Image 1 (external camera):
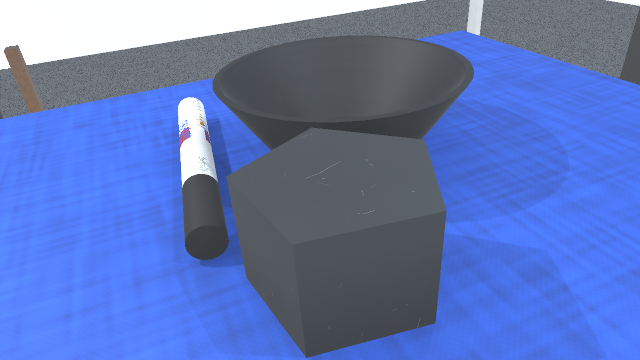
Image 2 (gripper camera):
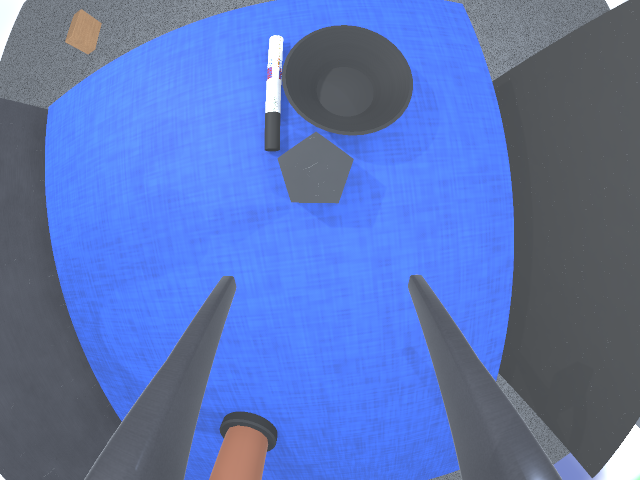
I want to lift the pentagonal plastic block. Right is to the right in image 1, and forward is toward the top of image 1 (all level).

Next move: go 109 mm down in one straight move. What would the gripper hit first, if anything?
Nothing
